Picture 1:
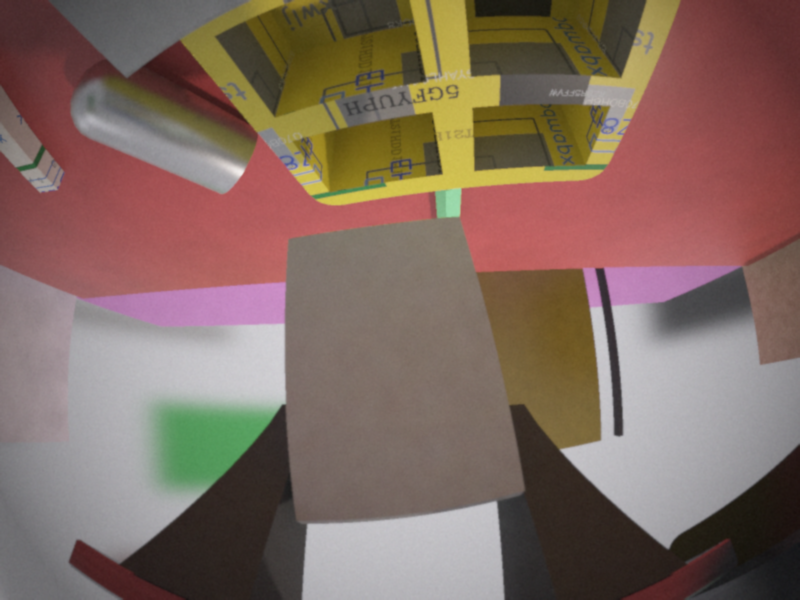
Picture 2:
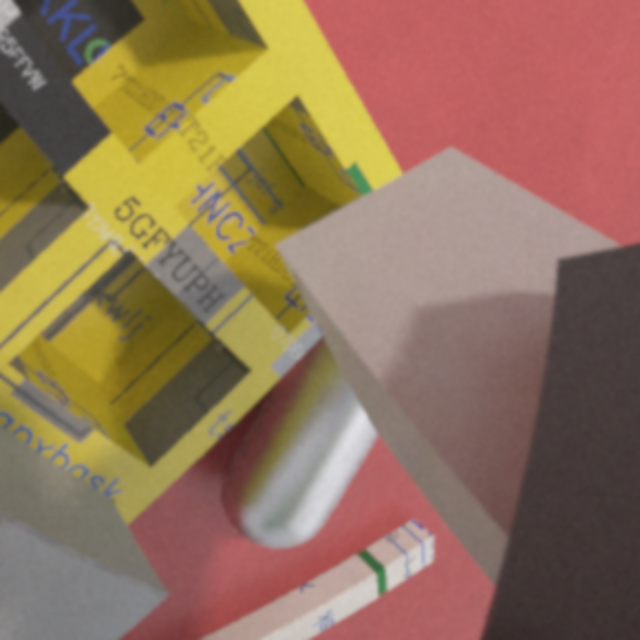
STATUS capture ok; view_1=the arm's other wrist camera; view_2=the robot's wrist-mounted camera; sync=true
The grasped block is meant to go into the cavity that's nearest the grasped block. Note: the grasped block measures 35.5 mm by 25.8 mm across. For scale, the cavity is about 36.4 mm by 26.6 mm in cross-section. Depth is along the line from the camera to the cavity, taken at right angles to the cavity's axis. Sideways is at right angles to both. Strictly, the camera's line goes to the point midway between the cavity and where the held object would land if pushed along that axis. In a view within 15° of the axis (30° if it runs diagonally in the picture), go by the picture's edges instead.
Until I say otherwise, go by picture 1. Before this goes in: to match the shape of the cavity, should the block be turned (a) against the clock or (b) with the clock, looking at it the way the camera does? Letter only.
a

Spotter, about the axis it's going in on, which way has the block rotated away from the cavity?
Clockwise

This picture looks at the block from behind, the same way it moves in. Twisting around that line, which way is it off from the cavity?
Clockwise.

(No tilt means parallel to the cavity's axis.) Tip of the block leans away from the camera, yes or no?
Yes

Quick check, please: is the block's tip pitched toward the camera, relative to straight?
No

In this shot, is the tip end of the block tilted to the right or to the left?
It's tilted to the left.

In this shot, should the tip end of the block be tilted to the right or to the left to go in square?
It should be tilted to the right.

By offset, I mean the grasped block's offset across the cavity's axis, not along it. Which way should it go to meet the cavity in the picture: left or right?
Left
